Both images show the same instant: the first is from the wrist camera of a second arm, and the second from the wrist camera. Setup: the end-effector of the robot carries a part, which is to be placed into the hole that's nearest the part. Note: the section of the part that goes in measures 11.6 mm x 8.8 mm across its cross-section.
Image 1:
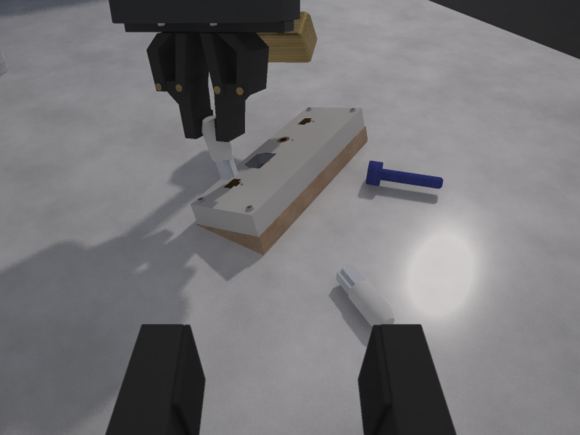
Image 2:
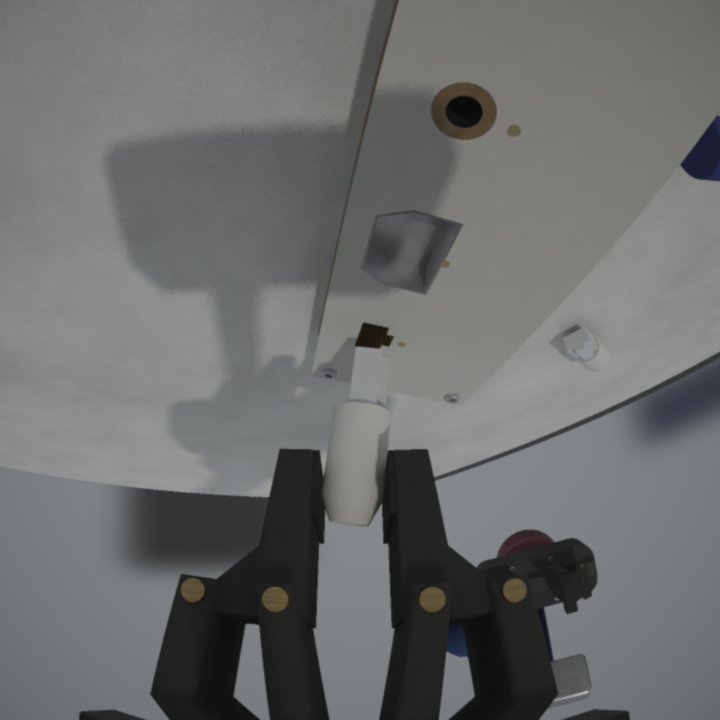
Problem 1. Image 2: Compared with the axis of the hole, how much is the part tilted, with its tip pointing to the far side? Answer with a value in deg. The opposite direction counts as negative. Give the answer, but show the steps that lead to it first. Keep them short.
If it were straight, the part would be seen about 59° from end-on
It's seen about 62° from end-on
Its back end leans 62 - 59 = 3° to the far side, so its tip points to the near side
Final answer: -3
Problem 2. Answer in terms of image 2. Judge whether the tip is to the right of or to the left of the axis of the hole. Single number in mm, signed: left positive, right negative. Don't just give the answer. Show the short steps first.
Tip at (368,358), hole at (371,337)
Gap along the axis ≈ 6.6 mm
Pushed straight in, it lands at (371,337)
Its miss has a component of 0.1 px left
Scale that way ≈ 3.68 px/mm
Offset = 0.1 / 3.68 = 0.0 mm
Final answer: 0.0
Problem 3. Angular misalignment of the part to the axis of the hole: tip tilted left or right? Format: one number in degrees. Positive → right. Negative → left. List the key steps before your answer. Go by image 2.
Tip at (368,358)
30 mm back along its center line: (355,470)
If it were straight, that would be at (353,468)
The difference has a component of 1.9 px right
At about 4.29 px/mm, that's 1.9 / 4.29 = 0.4 mm
Its back end leans asin(0.4 / 30) = 1° that way, so its tip points left
Final answer: -1
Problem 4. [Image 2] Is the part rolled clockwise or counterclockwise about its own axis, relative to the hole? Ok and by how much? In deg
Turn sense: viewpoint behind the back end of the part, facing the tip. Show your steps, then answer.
Across its tip, its midline runs from (351,356) to (385,359)
Matched to the hole, that would run from (352,355) to (384,361)
So it's rolled about 10° counterclockwise
Final answer: counterclockwise, 10°
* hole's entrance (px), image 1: (232,183)
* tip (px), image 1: (229,175)
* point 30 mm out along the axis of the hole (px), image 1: (219,144)
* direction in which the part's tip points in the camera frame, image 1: [0.22, 0.79, 0.58]
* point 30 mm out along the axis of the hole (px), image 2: (357,442)
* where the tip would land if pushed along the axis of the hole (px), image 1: (232,183)
